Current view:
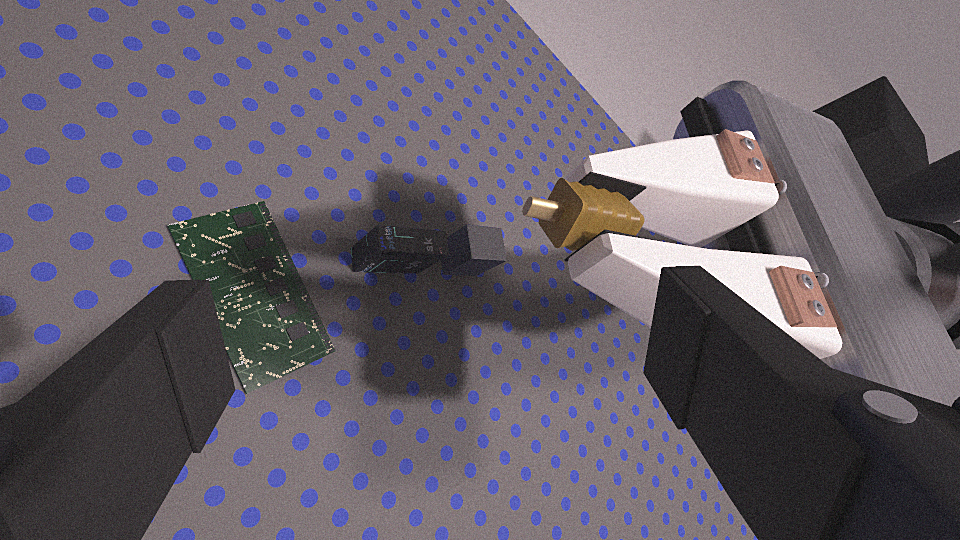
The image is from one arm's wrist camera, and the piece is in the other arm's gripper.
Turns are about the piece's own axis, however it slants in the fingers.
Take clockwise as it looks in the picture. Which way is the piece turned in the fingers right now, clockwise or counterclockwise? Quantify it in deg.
25.6° counterclockwise
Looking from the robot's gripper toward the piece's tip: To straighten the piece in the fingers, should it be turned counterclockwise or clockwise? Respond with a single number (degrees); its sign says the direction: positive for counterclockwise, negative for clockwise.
+25.6
